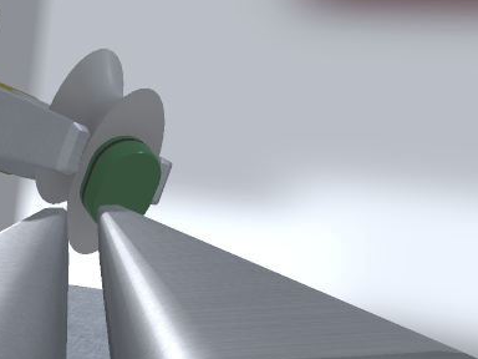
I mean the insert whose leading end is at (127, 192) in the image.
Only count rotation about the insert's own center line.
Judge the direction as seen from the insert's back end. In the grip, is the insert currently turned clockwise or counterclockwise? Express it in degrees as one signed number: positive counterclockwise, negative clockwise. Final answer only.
-13

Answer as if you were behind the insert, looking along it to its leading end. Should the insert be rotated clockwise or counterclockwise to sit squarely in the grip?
counterclockwise
